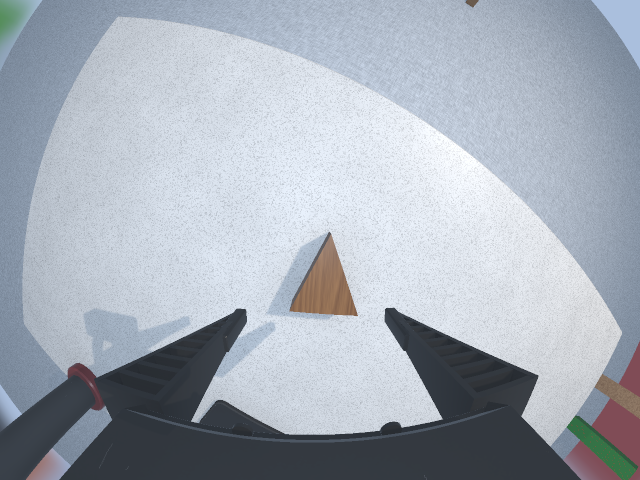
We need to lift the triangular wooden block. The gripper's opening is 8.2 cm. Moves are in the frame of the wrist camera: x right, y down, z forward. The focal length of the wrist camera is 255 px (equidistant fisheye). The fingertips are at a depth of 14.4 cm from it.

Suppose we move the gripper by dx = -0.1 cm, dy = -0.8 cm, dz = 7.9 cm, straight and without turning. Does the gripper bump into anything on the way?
No.

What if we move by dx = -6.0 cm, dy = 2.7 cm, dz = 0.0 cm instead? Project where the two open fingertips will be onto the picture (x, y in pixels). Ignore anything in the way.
[168, 345] and [284, 357]

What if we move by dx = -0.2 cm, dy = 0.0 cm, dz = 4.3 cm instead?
[260, 299] and [368, 299]
